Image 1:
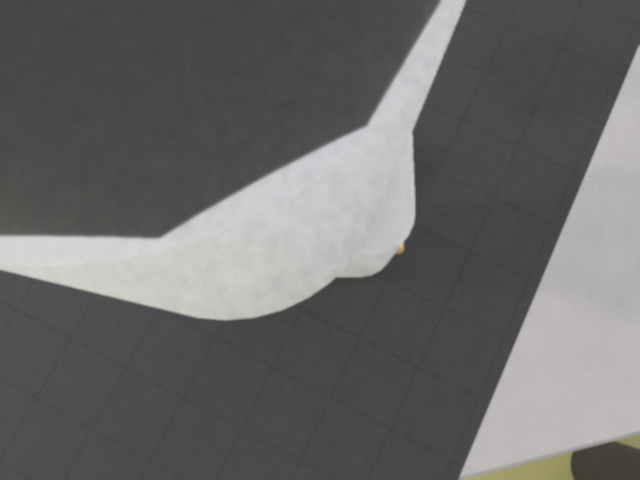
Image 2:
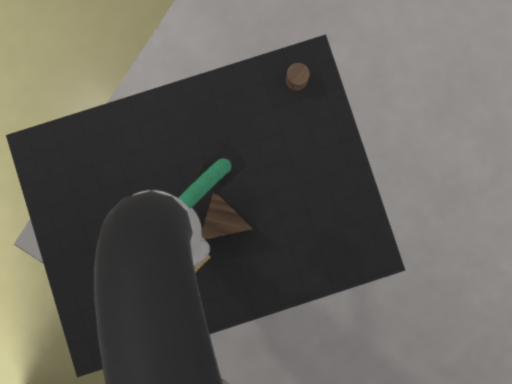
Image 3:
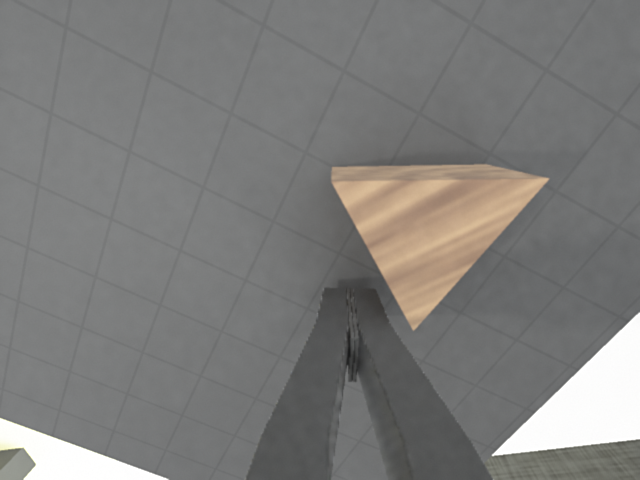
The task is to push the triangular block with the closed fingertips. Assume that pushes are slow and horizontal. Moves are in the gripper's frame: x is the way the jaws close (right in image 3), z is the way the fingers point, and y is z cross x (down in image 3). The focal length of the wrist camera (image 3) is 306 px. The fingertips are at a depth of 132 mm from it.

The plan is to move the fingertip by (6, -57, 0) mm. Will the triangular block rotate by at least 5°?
Yes

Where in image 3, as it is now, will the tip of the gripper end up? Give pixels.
(371, 172)

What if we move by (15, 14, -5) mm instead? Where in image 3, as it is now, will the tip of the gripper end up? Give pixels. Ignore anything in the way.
(382, 341)

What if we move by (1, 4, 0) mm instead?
(350, 315)
